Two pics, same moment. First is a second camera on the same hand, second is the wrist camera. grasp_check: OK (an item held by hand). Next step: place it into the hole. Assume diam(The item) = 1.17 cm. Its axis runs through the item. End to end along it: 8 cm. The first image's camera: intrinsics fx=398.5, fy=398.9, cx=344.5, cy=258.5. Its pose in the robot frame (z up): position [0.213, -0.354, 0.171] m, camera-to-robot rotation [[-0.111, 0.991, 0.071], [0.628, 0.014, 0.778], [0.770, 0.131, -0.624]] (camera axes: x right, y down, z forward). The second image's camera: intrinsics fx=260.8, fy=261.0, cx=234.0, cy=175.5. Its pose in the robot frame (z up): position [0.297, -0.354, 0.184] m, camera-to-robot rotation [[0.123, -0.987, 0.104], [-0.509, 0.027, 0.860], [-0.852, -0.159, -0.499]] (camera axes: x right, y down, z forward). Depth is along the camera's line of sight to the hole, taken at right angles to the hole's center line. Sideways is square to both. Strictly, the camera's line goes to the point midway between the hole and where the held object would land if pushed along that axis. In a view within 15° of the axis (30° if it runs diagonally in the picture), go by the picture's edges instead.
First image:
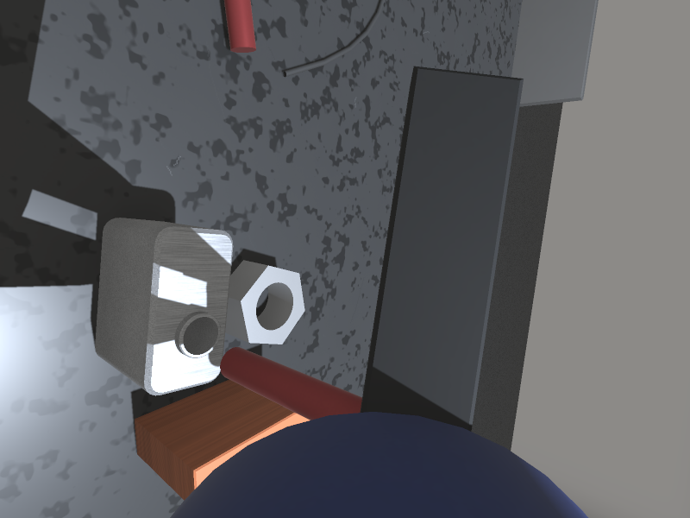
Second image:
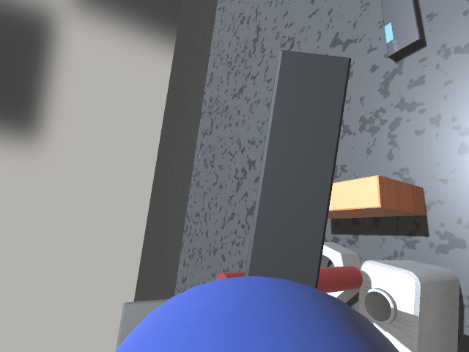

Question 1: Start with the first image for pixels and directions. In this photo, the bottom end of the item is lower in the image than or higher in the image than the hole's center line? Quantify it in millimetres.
lower, 3.4 mm
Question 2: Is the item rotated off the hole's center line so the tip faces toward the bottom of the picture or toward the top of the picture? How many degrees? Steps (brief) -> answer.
Tip at (233, 362)
50 mm back along its center line: (336, 409)
If it were straight, that would be at (335, 412)
The difference has a component of 3.3 px toward the top of the picture
At about 3.63 px/mm, that's 3.3 / 3.63 = 0.9 mm
Its back end leans asin(0.9 / 50) = 1° that way, so its tip points toward the bottom of the picture
Final answer: down, 1°
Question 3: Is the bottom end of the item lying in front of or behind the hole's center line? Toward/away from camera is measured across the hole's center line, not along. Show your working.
The first image: tip at (233, 362), hole at (201, 335)
The second image: tip at (352, 277), hole at (377, 306)
Let g be the gap along the axis, d the offset away from the first image's camera, and s the offset downward in the first image
s ≈ 3.4 mm
In the first image it looks 15.0 mm out along the axis: 0.58 g + 0.81 d - 0.02 s = 15.0
In the second image it looks -14.9 mm across the axis (down is positive): -0.85 d - 0.53 s = -14.9
Solving: g = 4.5 mm, d = 15.4 mm
Final answer: behind
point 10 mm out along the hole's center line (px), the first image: (217, 343)
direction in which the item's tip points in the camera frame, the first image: [-0.77, -0.11, 0.62]
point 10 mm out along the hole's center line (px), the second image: (365, 308)
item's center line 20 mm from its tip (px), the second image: (327, 279)
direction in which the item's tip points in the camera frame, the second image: [0.85, 0.14, 0.50]
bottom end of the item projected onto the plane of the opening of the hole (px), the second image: (357, 277)
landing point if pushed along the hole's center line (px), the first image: (226, 359)
